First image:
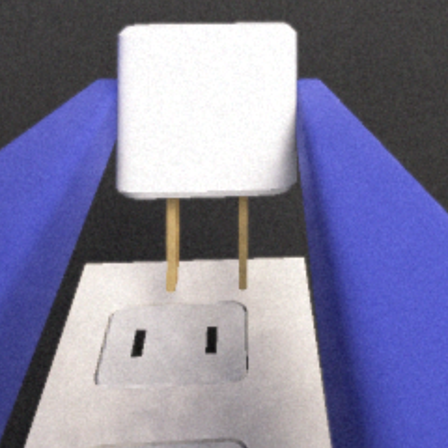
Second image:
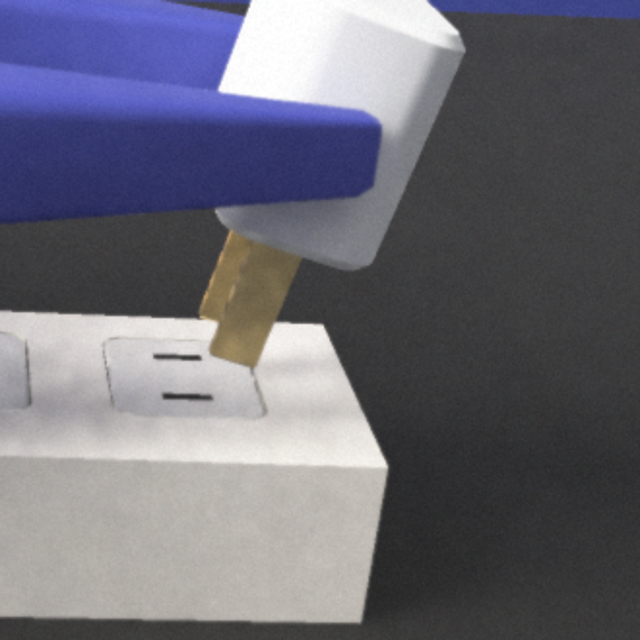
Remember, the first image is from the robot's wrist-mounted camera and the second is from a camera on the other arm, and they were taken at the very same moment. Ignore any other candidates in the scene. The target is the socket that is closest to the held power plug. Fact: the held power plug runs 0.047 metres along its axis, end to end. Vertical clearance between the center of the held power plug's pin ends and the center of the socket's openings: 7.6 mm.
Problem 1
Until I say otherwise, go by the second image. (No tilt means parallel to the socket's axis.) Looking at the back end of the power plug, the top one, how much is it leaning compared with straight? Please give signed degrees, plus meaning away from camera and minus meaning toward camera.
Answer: +3°
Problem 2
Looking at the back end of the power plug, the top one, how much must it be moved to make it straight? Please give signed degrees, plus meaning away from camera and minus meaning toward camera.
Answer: -3°
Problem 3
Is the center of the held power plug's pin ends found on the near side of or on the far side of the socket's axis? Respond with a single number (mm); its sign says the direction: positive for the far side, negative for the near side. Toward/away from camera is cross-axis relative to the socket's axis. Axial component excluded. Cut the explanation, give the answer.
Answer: -4.7
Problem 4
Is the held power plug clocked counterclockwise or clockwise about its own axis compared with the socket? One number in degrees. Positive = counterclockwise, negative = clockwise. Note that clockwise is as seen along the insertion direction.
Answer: -1
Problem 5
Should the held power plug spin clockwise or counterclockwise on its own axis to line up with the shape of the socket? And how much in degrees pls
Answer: counterclockwise, 1°
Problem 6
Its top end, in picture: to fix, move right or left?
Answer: left
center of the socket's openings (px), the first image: [175, 341]
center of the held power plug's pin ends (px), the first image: [207, 285]
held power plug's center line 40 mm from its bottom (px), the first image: [209, 61]
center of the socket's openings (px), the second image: [182, 376]
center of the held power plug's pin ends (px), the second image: [225, 341]
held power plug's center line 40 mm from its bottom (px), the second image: [346, 41]
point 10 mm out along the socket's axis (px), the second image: [189, 306]
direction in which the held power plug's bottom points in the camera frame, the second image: [-0.34, 0.82, 0.46]
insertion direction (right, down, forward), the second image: [-0.09, 0.85, 0.52]
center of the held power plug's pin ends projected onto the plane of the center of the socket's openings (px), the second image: [219, 395]
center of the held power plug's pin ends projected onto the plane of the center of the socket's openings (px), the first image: [207, 322]
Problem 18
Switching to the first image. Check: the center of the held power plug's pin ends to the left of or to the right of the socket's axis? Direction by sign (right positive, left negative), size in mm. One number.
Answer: 5.7
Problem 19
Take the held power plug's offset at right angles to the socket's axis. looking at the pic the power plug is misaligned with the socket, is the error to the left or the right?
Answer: to the right
